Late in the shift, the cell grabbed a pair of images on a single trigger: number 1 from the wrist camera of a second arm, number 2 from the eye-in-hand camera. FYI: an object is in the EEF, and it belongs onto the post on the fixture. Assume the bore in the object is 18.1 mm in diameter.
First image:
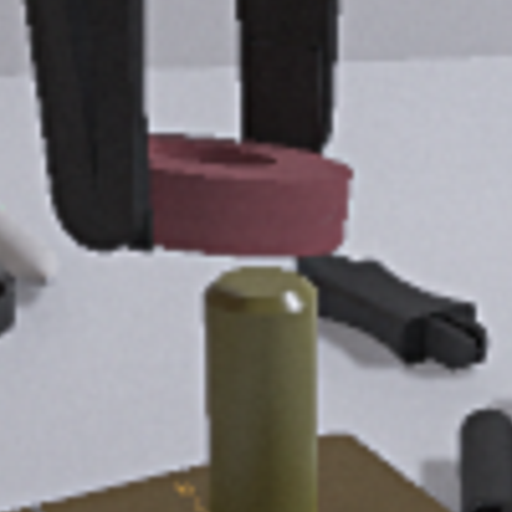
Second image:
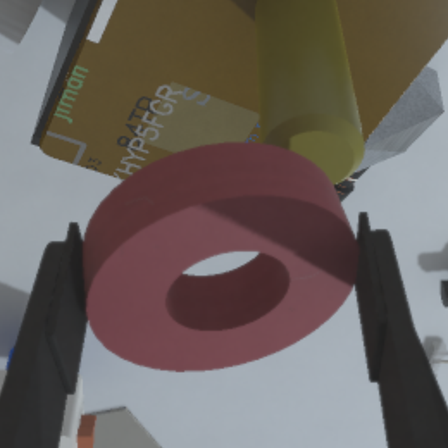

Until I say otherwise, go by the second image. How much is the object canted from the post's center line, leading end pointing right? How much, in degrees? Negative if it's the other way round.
-12
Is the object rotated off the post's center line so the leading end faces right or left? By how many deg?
12° left
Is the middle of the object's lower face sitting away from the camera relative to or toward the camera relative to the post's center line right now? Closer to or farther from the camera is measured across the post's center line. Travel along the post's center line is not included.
Away
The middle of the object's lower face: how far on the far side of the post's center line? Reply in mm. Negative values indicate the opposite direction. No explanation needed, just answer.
+1.7
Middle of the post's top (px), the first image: (259, 281)
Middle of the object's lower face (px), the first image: (205, 228)
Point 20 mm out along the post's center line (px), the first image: (257, 155)
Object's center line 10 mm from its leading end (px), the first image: (212, 158)
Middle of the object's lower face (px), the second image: (215, 237)
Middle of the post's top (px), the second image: (313, 161)
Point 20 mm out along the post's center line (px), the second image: (325, 257)
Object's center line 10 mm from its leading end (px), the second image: (228, 290)
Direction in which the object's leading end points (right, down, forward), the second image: [-0.24, -0.65, 0.72]
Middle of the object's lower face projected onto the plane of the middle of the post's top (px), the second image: (216, 173)
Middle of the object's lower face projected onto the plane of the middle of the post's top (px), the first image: (207, 318)
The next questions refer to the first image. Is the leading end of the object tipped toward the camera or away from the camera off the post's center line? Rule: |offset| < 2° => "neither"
Toward
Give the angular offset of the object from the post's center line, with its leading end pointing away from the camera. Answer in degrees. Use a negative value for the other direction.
-9
